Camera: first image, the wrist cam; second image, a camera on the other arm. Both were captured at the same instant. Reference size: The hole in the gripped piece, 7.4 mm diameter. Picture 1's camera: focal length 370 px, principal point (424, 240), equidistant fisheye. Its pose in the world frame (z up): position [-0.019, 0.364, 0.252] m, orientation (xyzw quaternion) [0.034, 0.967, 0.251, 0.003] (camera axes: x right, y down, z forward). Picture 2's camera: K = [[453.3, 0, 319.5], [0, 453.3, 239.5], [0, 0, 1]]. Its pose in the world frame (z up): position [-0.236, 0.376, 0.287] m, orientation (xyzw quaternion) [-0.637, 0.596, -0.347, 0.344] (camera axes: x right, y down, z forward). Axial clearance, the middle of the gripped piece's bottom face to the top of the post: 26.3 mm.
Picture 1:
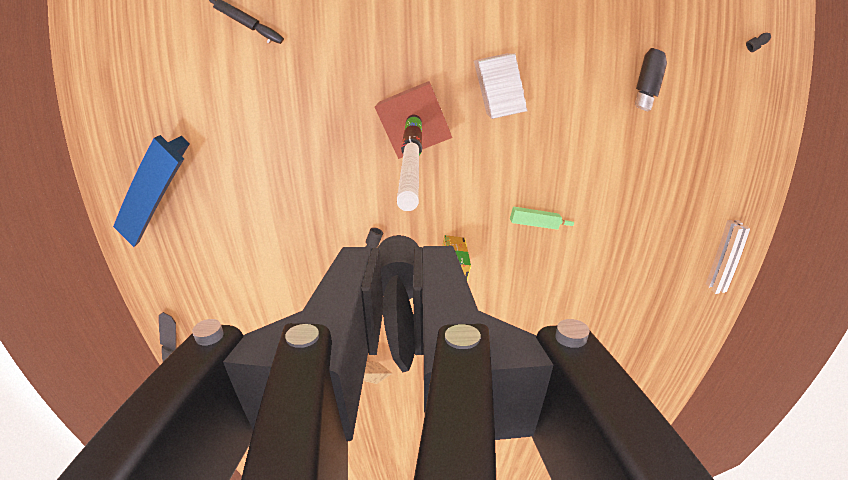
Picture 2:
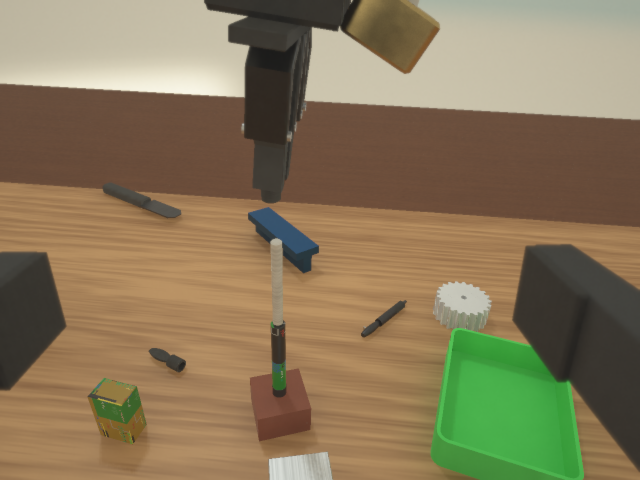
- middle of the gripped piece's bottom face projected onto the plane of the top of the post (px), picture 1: (402, 210)
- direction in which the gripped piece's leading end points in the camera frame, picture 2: [-0.01, 0.82, 0.57]
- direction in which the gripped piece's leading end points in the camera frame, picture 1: [-0.07, -0.50, 0.86]
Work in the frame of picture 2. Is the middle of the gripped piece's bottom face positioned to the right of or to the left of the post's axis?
left
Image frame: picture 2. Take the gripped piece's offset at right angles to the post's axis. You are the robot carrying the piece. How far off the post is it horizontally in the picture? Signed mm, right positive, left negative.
-2.2 mm
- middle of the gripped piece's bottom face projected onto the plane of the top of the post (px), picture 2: (272, 238)
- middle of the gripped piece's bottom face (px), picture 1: (398, 253)
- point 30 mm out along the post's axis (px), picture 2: (275, 194)
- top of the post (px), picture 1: (407, 202)
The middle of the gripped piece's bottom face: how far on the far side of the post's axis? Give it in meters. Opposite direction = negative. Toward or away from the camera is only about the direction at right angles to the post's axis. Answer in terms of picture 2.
0.0021
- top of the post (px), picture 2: (276, 240)
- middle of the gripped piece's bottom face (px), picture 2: (271, 198)
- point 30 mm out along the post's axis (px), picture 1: (404, 252)
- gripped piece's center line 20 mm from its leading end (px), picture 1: (399, 305)
